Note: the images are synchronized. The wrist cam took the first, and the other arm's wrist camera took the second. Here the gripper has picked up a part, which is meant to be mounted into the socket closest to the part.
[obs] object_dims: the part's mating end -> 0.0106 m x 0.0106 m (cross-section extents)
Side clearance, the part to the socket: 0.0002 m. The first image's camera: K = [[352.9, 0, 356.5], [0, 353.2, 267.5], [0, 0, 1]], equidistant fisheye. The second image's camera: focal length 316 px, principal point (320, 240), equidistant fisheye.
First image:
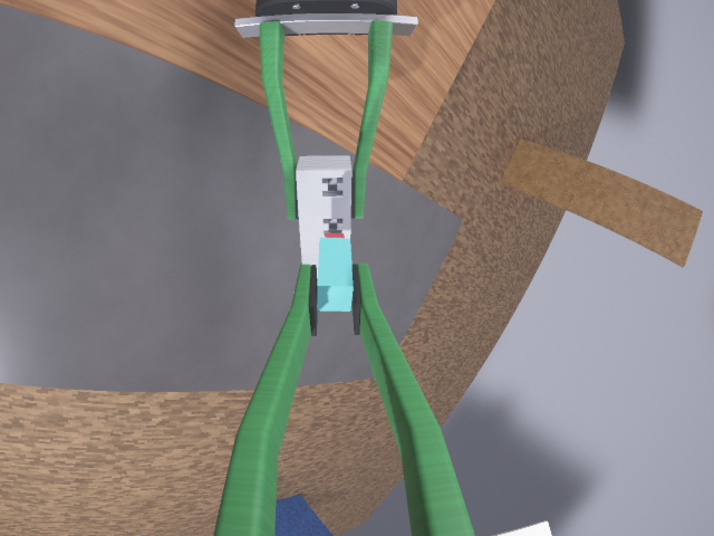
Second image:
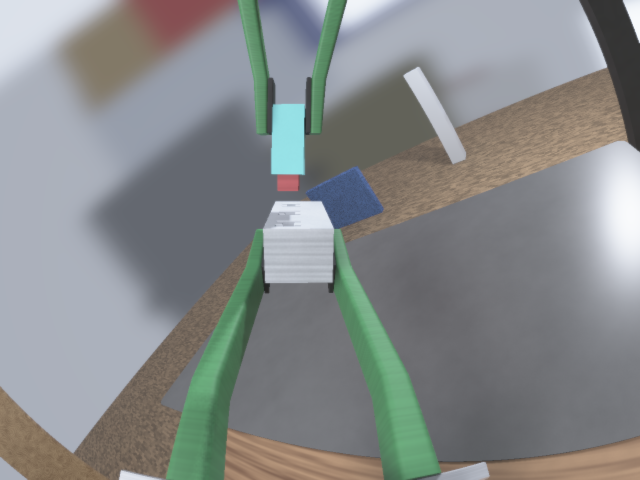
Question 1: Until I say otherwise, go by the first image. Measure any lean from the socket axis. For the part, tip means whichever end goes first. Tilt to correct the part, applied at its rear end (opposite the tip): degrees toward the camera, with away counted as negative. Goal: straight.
5°
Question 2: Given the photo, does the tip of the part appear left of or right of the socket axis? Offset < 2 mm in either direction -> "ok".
ok
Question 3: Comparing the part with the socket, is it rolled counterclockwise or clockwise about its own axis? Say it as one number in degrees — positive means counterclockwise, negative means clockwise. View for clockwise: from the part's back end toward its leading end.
-3
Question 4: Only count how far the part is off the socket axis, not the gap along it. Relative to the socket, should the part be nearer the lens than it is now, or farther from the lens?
Nearer
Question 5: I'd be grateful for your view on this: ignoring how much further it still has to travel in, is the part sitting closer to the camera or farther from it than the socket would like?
farther
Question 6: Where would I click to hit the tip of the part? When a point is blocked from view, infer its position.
(334, 240)
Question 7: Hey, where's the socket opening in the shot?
(332, 227)
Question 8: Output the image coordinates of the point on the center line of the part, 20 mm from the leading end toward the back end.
(334, 264)
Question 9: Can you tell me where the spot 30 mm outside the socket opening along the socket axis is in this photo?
(333, 257)
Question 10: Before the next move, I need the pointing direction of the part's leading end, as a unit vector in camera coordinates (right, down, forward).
[-0.05, -0.66, 0.75]
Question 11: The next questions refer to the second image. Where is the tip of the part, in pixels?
(288, 190)
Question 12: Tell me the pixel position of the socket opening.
(290, 212)
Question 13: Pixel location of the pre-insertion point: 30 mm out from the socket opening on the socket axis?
(289, 155)
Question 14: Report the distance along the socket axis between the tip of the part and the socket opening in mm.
11 mm
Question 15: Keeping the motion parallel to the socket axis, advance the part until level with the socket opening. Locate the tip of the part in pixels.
(288, 212)
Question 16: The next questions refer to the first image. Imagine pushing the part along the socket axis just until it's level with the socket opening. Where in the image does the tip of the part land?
(333, 230)
